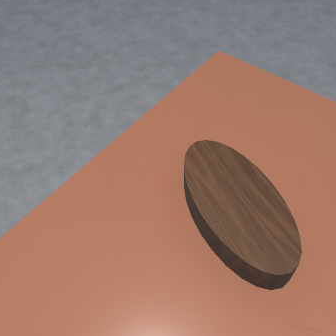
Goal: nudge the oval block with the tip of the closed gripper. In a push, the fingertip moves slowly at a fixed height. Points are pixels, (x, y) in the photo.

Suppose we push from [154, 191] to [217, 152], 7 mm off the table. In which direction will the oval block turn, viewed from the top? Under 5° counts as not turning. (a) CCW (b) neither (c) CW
c
